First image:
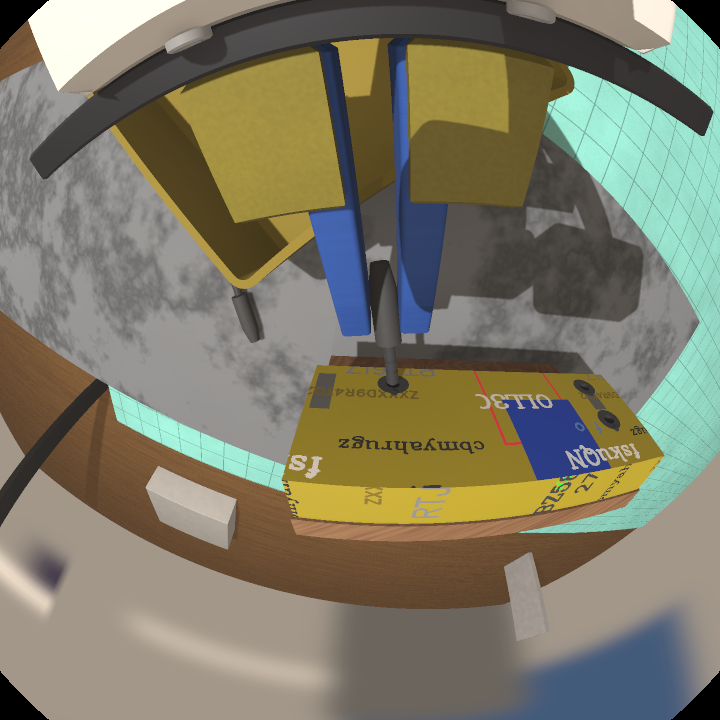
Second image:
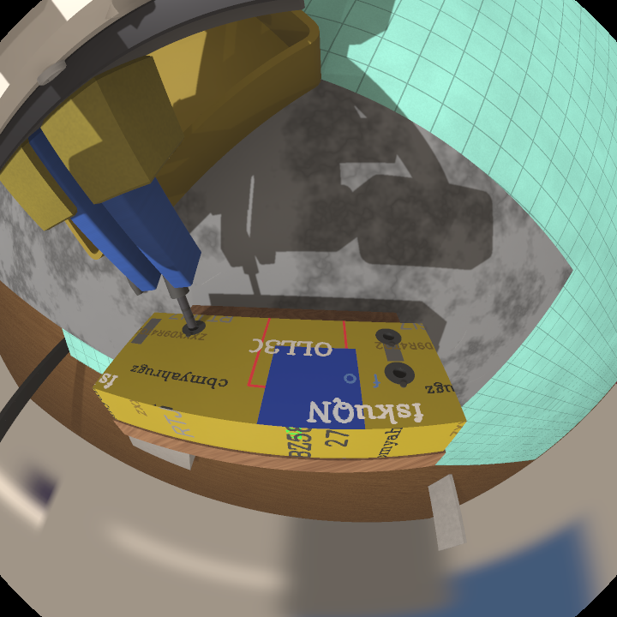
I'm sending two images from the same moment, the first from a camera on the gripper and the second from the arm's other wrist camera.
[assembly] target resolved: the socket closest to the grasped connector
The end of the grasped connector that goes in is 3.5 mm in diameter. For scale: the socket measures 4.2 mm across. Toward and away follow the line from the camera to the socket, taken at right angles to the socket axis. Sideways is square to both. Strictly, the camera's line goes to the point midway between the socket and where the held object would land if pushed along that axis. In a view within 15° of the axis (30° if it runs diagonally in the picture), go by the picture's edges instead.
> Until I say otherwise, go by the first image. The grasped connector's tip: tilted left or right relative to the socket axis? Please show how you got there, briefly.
Tip at (393, 383)
30 mm back along its center line: (382, 285)
If it were straight, that would be at (400, 286)
The difference has a component of 18.2 px left
At about 3.93 px/mm, that's 18.2 / 3.93 = 4.6 mm
Its rear end leans asin(4.6 / 30) = 9° that way, so its tip points right
Final answer: right
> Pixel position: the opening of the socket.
(393, 383)
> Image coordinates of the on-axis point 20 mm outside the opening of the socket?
(398, 323)
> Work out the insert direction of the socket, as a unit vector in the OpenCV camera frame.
[-0.01, 0.85, 0.52]
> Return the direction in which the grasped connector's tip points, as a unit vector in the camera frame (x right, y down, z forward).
[0.14, 0.86, 0.49]
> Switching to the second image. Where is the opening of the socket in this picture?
(193, 327)
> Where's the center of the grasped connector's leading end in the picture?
(193, 326)
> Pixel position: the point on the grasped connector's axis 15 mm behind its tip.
(179, 291)
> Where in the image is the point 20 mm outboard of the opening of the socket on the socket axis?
(181, 279)
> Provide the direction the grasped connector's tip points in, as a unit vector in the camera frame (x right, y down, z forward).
[0.14, 0.86, 0.49]
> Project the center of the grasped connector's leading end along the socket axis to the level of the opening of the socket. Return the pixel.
(193, 327)
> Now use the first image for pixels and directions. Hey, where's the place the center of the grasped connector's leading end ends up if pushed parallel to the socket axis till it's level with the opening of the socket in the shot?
(392, 383)
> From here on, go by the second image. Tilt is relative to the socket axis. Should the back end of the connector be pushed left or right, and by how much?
Right, 6°
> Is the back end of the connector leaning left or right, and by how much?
Left, 6°
